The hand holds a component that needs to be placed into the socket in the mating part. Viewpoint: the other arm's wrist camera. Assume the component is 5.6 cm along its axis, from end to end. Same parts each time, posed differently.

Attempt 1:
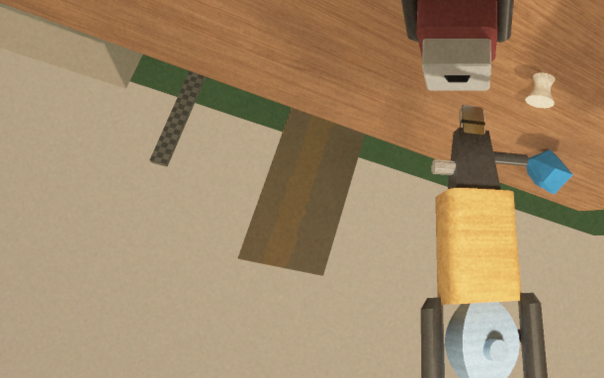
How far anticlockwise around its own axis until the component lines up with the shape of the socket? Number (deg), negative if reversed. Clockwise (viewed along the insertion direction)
+25
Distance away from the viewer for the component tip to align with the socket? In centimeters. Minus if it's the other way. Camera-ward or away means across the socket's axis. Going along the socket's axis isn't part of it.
-0.2
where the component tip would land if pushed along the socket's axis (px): (470, 82)

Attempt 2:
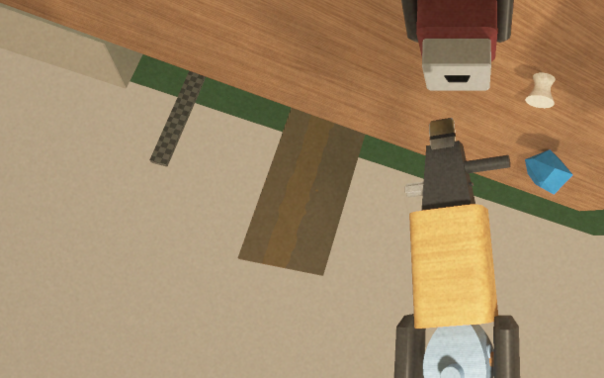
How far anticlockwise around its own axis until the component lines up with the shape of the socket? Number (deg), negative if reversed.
-13
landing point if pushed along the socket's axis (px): (444, 78)

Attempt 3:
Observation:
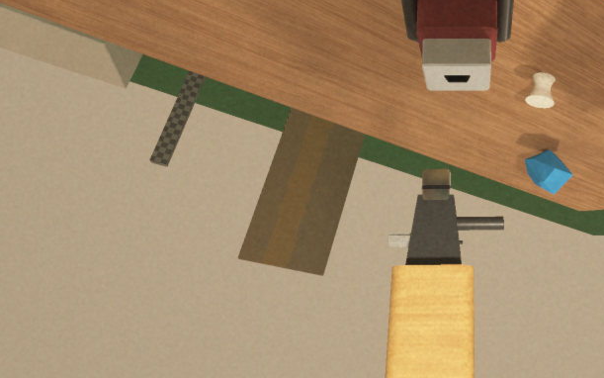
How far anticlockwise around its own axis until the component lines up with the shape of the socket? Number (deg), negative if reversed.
-1
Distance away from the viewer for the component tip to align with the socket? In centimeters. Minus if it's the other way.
+0.1
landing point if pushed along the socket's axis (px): (439, 76)

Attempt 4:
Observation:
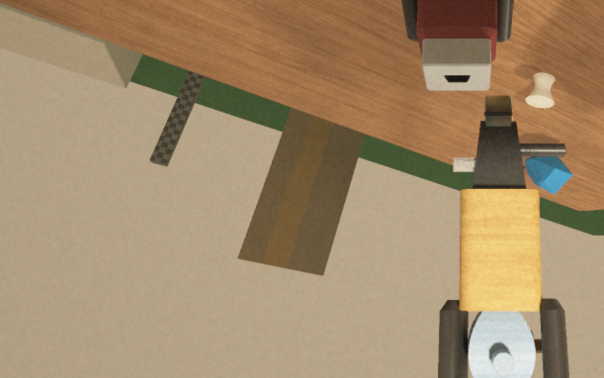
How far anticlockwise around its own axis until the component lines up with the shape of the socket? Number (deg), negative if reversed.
+1
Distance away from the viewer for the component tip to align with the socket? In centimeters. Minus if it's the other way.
+0.6
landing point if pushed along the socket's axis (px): (497, 66)

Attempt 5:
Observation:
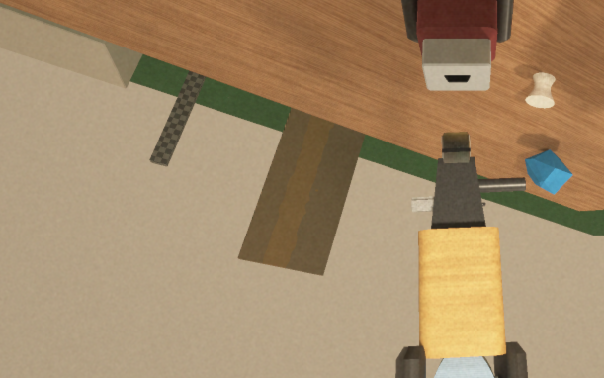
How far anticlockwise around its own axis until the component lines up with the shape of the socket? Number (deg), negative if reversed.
0
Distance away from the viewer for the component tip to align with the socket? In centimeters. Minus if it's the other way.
+0.4
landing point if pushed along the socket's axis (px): (456, 69)

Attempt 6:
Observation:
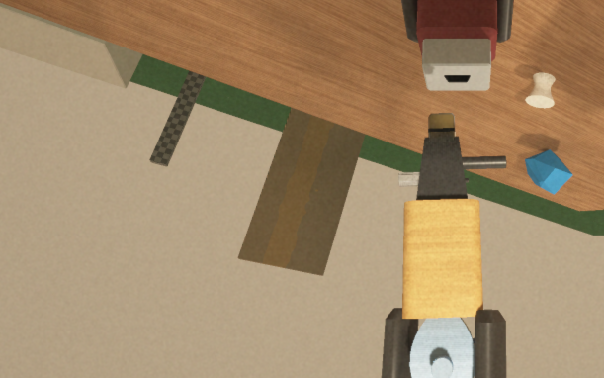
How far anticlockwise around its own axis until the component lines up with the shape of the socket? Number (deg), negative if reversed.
+1
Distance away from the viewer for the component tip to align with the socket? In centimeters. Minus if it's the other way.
0.0
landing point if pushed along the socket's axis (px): (442, 79)

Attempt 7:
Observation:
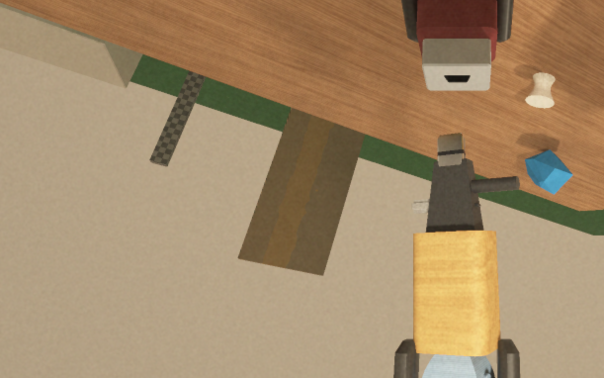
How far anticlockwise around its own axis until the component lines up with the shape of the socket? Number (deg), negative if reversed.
-22
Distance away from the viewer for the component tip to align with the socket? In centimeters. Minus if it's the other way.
+0.3
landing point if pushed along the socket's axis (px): (453, 71)

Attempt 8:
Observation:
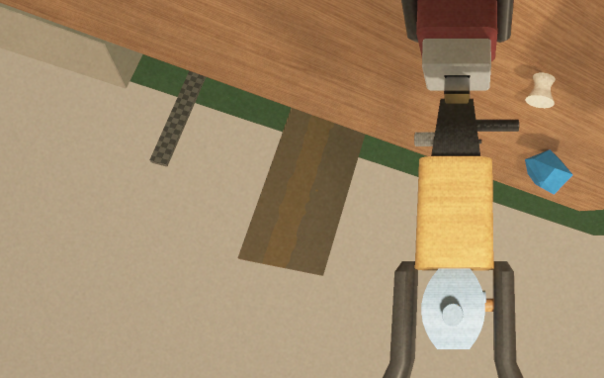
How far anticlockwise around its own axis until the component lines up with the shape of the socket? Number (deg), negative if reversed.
0
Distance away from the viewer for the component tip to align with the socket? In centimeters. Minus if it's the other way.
0.0
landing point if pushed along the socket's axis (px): (457, 78)
